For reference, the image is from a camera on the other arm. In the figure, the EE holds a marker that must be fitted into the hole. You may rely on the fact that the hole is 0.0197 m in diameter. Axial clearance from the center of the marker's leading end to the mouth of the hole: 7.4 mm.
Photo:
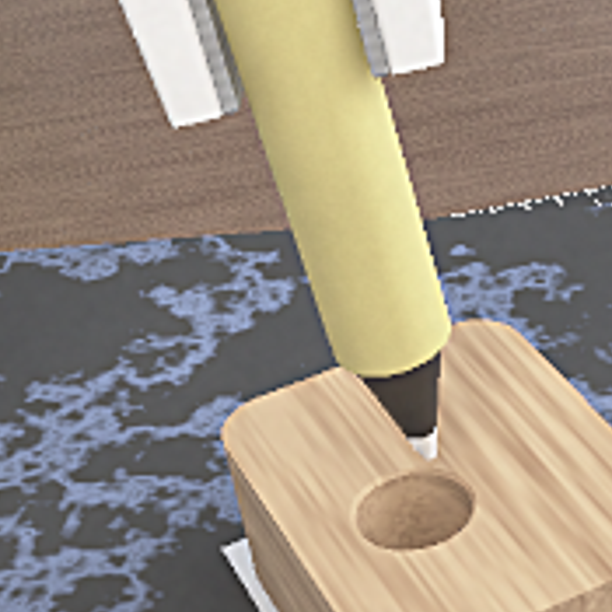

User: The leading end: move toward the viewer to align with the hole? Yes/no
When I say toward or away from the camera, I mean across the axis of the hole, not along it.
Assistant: Yes

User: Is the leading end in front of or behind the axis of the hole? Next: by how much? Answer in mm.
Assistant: Behind, 3.4 mm

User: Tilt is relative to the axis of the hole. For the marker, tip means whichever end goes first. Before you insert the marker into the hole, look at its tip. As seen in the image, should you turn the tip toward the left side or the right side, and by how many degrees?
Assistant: The left side, 6.2 degrees

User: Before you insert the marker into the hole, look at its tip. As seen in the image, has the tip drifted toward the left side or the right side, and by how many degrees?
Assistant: The right side, 6.2 degrees

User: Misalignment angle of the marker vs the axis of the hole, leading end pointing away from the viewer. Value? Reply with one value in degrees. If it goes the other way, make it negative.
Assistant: 0.6

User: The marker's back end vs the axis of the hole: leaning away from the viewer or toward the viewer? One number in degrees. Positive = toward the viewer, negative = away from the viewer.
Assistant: 0.6

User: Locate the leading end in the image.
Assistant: (428, 456)

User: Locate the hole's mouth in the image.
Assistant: (413, 507)

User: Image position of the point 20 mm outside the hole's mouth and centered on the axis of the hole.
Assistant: (396, 412)

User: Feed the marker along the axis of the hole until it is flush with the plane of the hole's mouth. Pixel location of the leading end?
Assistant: (434, 490)

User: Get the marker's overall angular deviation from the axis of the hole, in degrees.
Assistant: 6.3°
